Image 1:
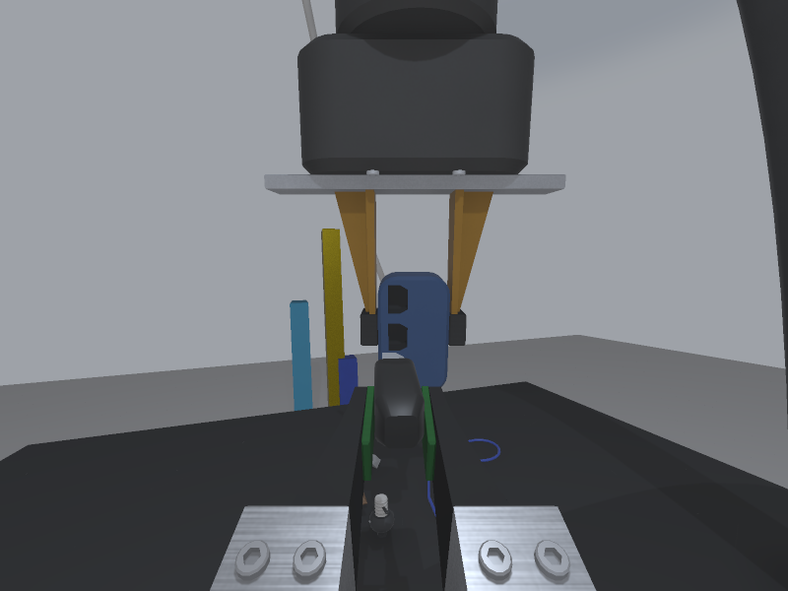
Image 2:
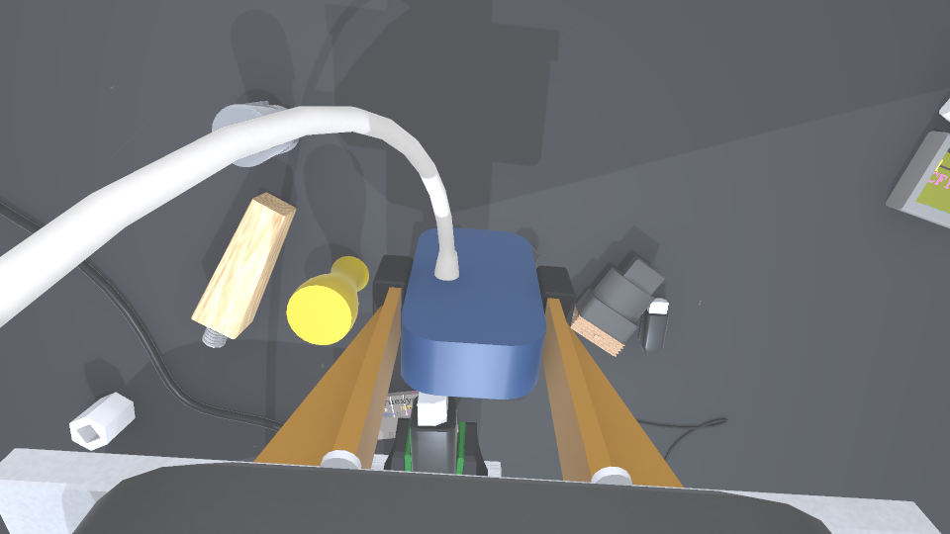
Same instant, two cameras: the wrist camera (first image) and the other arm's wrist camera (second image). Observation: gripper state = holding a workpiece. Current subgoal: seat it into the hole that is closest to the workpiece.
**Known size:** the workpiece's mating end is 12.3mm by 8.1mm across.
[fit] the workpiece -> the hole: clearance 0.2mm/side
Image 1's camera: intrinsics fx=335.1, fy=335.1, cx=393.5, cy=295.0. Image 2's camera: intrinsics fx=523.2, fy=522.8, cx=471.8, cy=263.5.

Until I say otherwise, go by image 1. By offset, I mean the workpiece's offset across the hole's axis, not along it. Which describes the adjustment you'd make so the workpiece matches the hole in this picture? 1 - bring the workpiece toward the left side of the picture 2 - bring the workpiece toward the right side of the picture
2

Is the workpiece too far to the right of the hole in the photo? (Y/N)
N

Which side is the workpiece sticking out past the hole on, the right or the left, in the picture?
left

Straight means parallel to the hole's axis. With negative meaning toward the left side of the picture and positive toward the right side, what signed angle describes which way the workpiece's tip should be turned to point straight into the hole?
+3.1°

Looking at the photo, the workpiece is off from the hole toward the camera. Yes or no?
No

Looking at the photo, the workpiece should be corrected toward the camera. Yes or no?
Yes

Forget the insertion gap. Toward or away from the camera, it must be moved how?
Toward the camera
